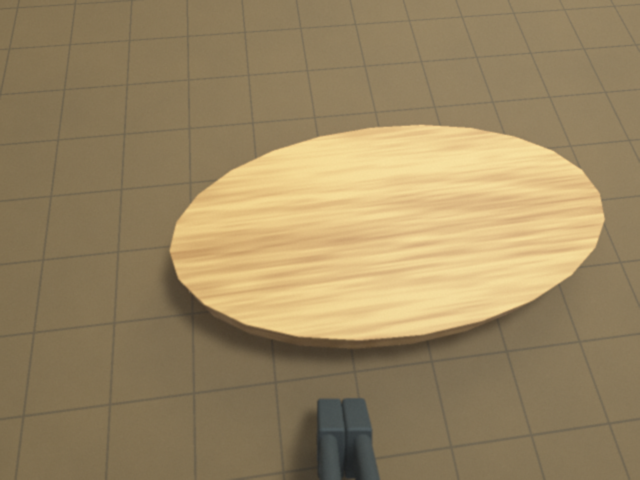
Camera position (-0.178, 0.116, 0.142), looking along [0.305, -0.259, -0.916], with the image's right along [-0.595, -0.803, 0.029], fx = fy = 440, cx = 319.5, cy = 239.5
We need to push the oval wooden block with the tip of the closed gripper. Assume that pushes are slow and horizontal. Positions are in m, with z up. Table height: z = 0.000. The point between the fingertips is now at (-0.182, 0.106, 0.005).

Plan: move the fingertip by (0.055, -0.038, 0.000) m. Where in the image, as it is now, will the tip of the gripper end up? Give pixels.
(331, 214)

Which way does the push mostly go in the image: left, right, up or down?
up

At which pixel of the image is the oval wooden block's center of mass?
(390, 230)

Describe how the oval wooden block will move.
It slides, and turns clockwise by about 25° (seen from above).

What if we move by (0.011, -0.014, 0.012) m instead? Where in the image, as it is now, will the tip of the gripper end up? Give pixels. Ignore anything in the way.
(358, 354)

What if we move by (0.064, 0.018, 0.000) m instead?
(175, 283)

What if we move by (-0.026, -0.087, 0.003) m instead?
(610, 314)
